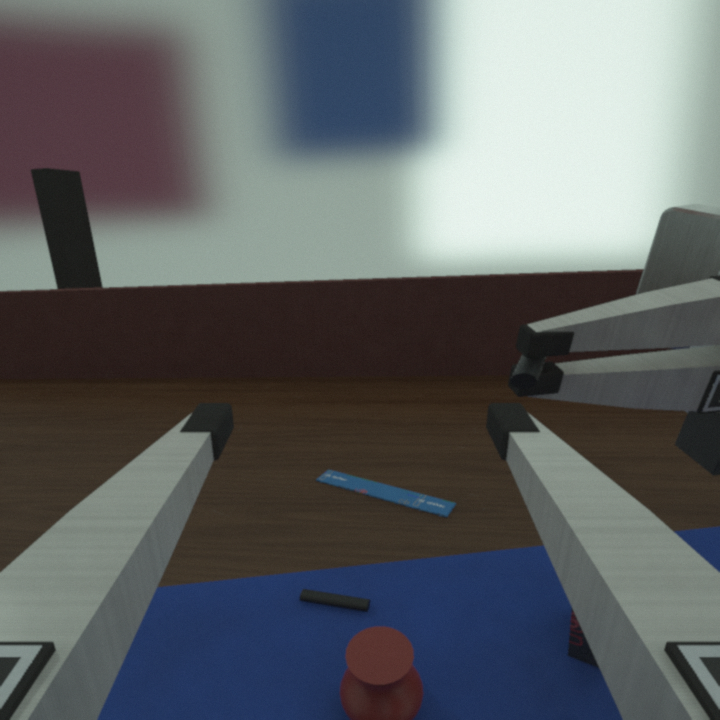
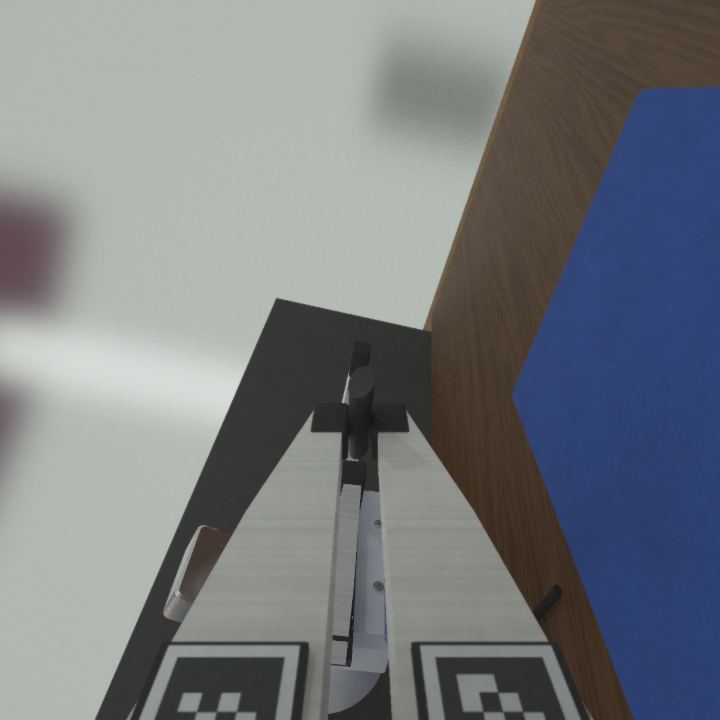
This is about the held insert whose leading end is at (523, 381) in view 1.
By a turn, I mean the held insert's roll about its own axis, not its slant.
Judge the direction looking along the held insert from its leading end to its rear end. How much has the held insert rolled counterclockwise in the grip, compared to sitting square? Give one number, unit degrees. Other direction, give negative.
+22
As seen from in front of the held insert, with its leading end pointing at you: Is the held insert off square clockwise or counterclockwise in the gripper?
counterclockwise
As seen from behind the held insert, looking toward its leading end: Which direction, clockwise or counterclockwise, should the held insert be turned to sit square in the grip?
counterclockwise
